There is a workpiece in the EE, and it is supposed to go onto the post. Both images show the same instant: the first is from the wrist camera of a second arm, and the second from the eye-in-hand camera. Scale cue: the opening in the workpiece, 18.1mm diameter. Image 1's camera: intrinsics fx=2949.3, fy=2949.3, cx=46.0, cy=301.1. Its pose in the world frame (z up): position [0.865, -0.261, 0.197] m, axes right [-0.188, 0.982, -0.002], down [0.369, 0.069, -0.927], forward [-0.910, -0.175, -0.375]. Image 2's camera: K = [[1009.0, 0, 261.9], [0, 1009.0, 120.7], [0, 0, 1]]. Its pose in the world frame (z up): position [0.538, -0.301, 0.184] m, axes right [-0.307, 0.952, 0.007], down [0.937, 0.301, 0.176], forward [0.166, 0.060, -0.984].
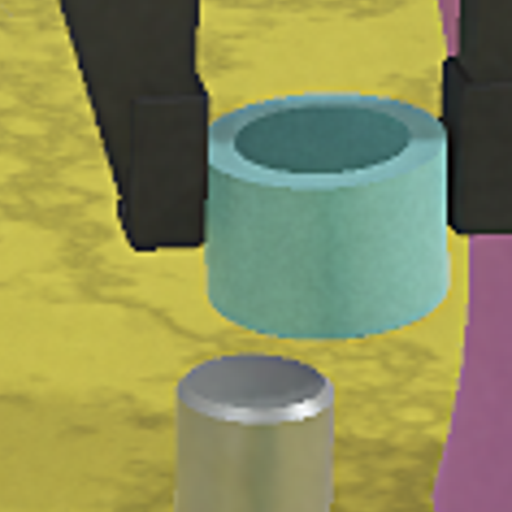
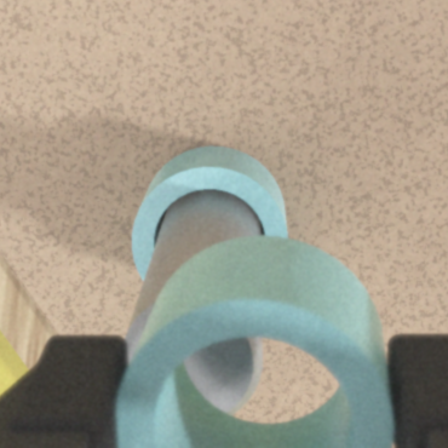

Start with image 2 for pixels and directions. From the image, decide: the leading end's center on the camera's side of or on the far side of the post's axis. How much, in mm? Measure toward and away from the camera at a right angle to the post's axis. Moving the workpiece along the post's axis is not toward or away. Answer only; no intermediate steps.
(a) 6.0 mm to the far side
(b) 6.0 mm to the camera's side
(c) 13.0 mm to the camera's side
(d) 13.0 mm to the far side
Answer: b
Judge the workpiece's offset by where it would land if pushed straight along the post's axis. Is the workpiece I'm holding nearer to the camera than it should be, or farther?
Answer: It's nearer than it should be.
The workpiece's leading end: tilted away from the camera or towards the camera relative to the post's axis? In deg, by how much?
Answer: 3 degrees towards
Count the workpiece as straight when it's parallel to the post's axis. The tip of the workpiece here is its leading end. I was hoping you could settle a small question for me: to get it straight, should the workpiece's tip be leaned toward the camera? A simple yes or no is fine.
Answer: No
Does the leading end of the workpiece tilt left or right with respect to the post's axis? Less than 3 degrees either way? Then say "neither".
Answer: right
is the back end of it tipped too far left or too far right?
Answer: left
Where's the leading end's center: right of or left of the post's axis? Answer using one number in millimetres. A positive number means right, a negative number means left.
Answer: 8.0
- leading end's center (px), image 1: (326, 288)
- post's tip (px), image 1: (255, 381)
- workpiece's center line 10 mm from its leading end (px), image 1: (324, 200)
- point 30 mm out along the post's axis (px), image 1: (263, 105)
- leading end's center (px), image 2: (265, 346)
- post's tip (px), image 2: (191, 364)
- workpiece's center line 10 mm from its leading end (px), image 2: (258, 392)
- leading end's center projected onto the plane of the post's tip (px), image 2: (264, 319)
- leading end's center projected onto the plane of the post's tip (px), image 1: (324, 356)
